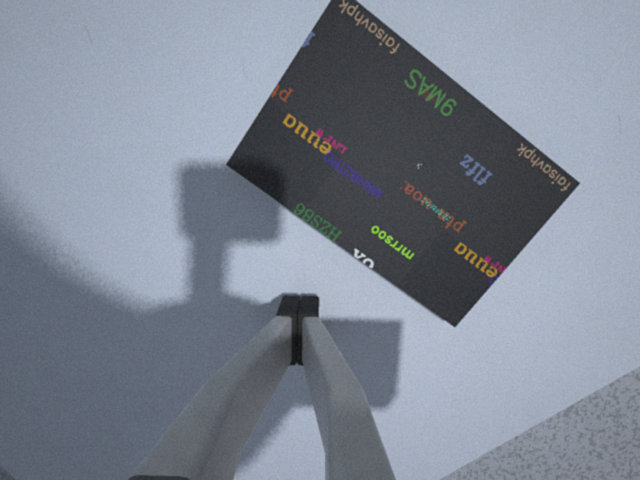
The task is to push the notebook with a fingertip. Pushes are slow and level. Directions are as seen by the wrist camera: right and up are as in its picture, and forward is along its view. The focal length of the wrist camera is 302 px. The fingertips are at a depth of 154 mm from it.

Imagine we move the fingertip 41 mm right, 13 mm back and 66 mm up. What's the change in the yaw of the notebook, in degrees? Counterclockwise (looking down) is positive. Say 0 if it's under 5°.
0
